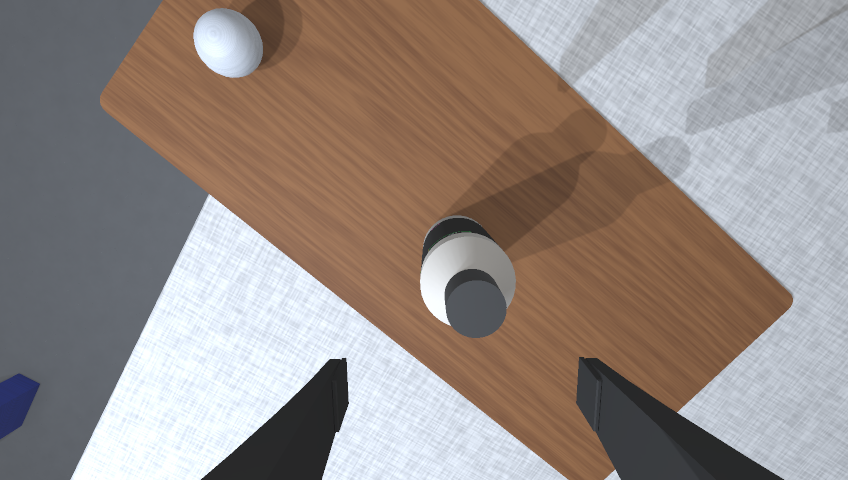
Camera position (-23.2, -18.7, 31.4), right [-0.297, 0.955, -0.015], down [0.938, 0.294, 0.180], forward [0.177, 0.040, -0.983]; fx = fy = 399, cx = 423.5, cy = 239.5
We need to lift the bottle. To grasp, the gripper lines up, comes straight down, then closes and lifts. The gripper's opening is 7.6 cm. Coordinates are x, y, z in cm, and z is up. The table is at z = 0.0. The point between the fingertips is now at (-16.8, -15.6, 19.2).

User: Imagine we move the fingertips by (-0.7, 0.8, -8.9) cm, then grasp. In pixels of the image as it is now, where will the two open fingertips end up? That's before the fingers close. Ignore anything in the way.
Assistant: (398, 288) and (536, 287)

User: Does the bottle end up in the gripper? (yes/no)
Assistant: yes
